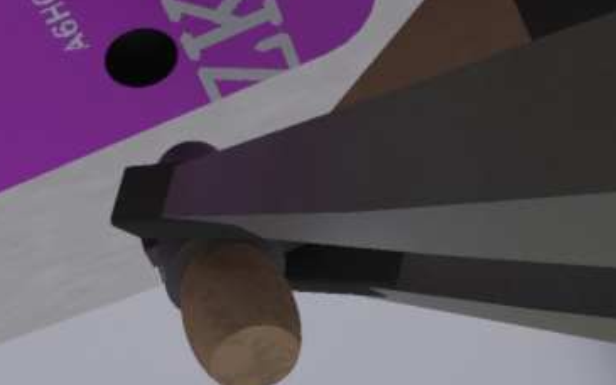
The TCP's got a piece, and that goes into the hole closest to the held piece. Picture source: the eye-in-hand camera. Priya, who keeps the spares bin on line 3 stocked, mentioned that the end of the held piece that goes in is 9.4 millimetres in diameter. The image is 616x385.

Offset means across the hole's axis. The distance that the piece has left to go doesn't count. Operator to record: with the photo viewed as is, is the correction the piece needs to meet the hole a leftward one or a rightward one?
Leftward
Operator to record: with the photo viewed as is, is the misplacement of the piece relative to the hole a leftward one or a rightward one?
Rightward
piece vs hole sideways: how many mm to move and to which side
2.3 mm, left
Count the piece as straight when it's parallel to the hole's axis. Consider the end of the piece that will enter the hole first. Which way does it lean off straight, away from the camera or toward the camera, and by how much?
Away from the camera, 10.0°
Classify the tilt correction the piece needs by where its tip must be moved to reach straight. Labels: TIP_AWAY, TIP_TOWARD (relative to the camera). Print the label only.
TIP_TOWARD
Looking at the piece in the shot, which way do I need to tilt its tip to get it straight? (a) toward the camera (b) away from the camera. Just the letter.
a
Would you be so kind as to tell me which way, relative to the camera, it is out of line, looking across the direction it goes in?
Away from the camera
